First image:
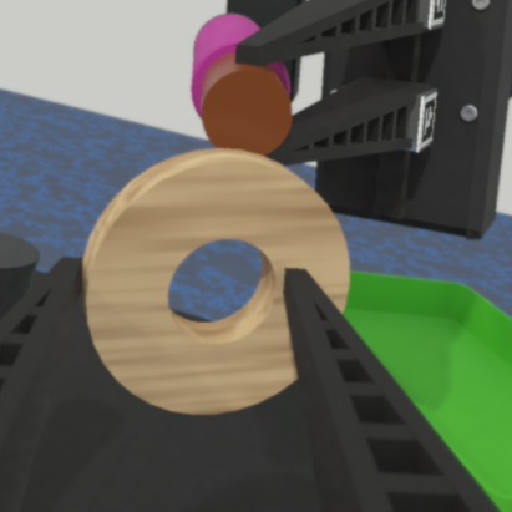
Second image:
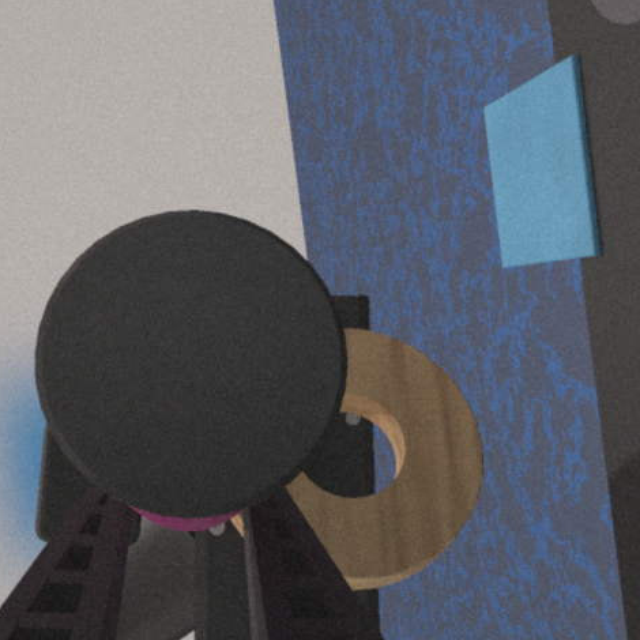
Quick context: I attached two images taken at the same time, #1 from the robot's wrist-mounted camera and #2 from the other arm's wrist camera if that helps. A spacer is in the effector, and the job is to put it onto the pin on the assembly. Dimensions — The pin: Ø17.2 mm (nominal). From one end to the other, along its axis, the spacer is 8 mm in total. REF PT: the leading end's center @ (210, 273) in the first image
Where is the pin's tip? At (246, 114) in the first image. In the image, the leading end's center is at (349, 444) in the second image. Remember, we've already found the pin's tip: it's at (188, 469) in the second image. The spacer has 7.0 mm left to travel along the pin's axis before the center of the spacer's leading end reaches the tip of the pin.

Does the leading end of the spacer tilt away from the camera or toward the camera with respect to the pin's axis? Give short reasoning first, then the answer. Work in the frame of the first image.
Leading end at (210, 273)
10 mm back along its center line: (225, 295)
If it were straight, that would be at (211, 294)
The difference has a component of 3.3 px away from the camera
At about 5.28 px/mm, that's 3.3 / 5.28 = 0.6 mm
Its rear end leans asin(0.6 / 10) = 3° that way, so its leading end points toward the camera
=> Toward

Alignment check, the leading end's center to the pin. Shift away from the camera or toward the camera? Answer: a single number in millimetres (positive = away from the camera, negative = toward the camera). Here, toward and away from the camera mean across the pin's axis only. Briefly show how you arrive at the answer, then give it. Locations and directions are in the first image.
Leading end at (210, 273), pin at (246, 114)
Gap along the axis ≈ 7.0 mm
Pushed straight on, it lands at (210, 260)
Its miss has a component of 140.7 px away from the camera
Scale that way ≈ 5.0 px/mm
Offset = 140.7 / 5.0 = 28.1 mm
=> -28.1
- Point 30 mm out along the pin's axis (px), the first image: (256, 152)
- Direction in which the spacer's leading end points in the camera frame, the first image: [-0.25, -0.25, 0.94]
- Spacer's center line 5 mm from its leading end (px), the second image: (345, 454)
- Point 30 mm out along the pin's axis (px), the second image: (188, 481)
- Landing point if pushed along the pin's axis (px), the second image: (355, 440)

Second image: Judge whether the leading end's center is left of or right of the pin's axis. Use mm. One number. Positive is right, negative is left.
29.4

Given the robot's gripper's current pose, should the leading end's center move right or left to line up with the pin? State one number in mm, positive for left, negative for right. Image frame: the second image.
29.4
